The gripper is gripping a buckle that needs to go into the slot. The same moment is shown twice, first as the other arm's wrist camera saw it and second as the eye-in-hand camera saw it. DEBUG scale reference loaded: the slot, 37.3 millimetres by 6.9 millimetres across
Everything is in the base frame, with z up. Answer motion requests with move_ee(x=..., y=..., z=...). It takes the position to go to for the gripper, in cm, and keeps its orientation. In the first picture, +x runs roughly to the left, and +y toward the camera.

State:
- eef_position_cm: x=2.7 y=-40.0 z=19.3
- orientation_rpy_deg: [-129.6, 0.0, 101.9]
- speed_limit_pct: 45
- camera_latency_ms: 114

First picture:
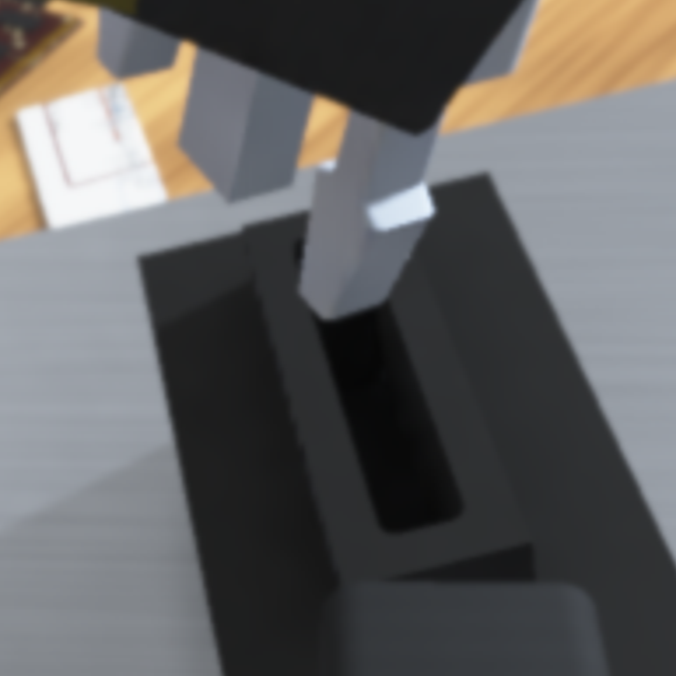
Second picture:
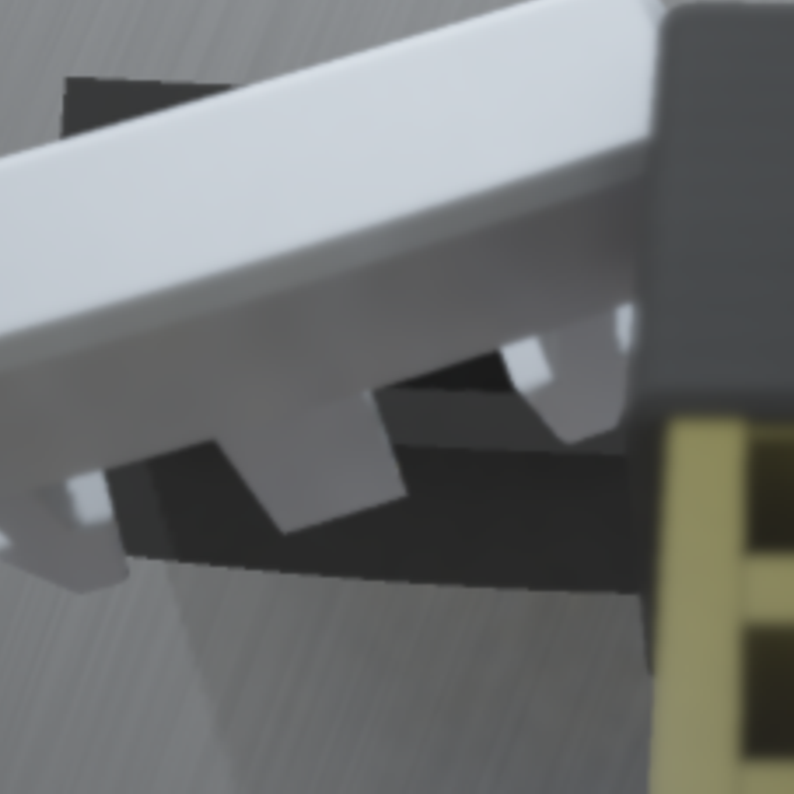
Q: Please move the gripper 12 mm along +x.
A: move_ee(x=3.9, y=-40.0, z=19.3)
